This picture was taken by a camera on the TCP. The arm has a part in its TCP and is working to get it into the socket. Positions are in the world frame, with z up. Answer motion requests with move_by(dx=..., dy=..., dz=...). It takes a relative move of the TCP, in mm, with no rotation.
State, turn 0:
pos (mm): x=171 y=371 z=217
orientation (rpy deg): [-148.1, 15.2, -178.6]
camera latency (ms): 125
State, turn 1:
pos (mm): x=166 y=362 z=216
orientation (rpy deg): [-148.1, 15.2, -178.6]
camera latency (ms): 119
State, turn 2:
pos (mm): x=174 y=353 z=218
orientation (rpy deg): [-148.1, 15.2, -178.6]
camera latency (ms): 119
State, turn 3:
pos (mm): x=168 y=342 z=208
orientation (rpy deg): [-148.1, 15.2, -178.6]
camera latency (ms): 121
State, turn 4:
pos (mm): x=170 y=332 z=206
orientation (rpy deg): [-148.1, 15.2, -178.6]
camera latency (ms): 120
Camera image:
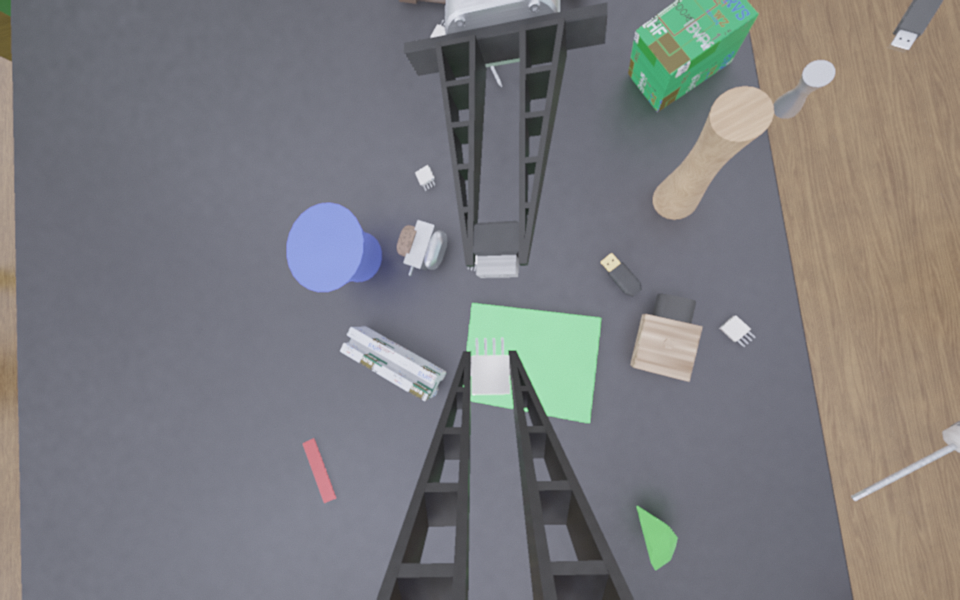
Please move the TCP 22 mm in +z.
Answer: move_by(dx=0, dy=0, dz=22)
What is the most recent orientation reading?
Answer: [-148.1, 15.2, -178.6]
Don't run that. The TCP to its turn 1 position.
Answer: move_by(dx=-4, dy=30, dz=10)
